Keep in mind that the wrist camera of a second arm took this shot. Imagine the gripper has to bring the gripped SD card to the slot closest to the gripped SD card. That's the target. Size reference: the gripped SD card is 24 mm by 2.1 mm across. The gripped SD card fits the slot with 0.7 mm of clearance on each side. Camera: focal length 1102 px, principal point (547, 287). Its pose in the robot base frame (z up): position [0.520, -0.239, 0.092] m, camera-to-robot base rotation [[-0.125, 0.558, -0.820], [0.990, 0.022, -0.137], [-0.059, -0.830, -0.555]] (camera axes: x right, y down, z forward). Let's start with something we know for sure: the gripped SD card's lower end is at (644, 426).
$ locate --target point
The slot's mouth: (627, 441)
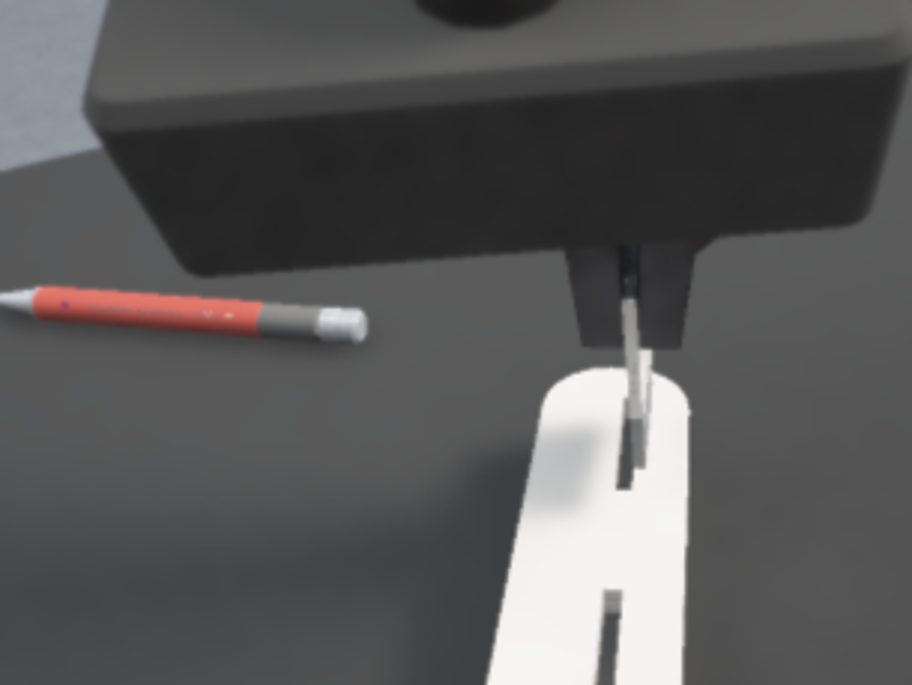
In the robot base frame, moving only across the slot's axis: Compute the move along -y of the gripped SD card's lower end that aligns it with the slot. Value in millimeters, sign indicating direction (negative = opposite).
3
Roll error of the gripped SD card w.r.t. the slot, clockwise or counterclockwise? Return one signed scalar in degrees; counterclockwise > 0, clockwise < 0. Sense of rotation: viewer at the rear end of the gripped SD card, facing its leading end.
0
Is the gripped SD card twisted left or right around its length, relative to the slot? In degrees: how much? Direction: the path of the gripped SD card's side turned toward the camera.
0°
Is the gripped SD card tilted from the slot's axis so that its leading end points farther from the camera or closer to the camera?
Closer
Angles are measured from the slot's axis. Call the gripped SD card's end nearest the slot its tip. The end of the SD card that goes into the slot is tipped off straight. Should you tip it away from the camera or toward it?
away
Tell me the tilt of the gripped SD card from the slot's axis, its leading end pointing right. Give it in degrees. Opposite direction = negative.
2
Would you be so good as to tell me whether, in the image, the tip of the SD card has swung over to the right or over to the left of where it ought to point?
It has swung 2° over to the right.
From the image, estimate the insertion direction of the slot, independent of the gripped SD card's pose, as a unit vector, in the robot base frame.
[0.00, 0.00, -1.00]
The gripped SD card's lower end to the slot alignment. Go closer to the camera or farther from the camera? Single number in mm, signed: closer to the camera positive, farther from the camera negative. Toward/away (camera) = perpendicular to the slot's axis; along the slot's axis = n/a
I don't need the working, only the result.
-6
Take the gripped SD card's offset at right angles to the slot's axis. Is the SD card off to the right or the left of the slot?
It's off to the right.
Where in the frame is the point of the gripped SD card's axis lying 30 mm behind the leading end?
(634, 274)
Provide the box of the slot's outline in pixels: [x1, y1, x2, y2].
[612, 396, 640, 490]
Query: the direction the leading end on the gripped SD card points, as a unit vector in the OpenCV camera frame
[0.09, 0.88, 0.47]
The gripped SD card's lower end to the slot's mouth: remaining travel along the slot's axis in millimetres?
9 mm
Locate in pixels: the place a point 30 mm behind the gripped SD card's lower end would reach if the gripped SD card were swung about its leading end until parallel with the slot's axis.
(642, 283)
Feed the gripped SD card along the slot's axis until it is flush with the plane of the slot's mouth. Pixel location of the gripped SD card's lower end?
(644, 462)
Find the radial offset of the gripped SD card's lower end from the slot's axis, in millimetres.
6 mm
